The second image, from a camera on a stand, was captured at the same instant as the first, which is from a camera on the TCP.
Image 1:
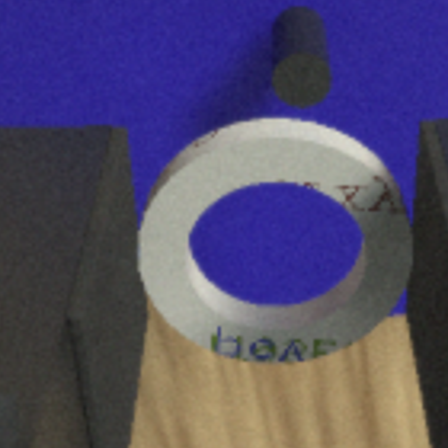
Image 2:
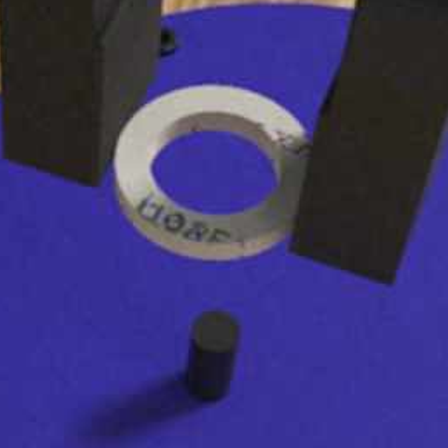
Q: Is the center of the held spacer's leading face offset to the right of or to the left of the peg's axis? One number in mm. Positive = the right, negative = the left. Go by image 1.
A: -4
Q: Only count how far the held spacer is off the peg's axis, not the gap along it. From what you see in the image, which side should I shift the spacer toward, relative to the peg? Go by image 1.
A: The right
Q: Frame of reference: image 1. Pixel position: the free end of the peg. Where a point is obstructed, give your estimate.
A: [302, 81]
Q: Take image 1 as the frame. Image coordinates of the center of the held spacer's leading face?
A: [275, 237]
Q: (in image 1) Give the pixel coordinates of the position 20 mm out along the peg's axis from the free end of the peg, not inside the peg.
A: [307, 157]
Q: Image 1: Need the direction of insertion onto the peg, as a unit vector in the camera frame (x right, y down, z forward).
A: [-0.02, -0.60, 0.80]
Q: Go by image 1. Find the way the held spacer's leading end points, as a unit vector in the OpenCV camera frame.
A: [-0.02, -0.60, 0.80]
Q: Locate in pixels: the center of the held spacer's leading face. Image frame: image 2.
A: [212, 180]
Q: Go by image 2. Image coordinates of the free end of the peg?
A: [216, 330]
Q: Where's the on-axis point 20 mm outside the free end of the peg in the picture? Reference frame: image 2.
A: [228, 256]
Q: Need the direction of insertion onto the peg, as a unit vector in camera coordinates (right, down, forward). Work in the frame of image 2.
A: [0.04, 0.50, 0.86]
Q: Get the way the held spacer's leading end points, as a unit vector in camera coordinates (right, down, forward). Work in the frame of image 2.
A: [0.04, 0.50, 0.86]
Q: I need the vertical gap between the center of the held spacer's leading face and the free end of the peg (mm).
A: 36 mm
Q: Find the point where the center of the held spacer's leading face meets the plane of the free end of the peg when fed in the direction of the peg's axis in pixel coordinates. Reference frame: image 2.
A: [192, 322]
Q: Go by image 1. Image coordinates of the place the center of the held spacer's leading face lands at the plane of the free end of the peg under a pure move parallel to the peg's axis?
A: [272, 82]
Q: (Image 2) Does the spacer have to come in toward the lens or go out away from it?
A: in
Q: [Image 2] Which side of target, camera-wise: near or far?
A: Far.
